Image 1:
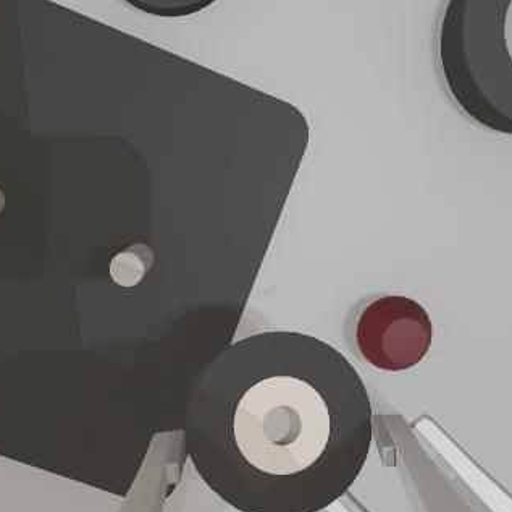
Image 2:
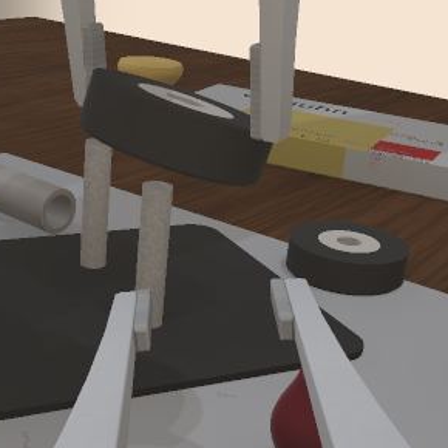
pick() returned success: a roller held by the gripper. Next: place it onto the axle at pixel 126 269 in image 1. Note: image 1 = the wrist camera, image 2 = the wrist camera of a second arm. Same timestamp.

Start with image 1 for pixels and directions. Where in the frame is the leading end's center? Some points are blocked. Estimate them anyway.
(271, 423)
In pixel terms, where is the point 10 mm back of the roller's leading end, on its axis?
(281, 425)
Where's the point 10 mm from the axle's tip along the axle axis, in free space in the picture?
(122, 273)
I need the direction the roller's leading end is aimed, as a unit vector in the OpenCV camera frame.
[-0.18, -0.02, 0.98]
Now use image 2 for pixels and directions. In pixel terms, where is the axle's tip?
(157, 185)
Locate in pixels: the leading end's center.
(168, 152)
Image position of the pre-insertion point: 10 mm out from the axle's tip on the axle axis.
(160, 146)
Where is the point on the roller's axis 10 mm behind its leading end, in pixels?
(184, 104)
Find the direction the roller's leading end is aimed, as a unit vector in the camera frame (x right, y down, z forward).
[-0.32, 0.91, 0.27]
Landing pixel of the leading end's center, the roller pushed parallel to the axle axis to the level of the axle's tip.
(161, 250)
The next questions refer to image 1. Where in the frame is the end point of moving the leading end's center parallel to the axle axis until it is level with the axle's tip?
(264, 399)
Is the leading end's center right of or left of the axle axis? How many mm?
Right, 31 mm
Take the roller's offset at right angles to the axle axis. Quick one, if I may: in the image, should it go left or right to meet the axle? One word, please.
left
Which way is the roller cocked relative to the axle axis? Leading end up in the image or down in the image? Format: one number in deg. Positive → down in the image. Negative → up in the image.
+13
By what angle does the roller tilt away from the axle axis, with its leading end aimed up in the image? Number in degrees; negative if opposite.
-13
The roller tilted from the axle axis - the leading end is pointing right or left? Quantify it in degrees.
Left, 6 degrees
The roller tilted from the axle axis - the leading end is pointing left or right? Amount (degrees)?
Left, 6 degrees
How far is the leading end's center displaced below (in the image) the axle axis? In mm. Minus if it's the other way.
+31
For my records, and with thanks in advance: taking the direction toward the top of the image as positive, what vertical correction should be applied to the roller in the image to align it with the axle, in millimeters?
+31 mm
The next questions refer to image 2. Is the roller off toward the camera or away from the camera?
toward the camera
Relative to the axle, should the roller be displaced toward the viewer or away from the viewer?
Away from the viewer
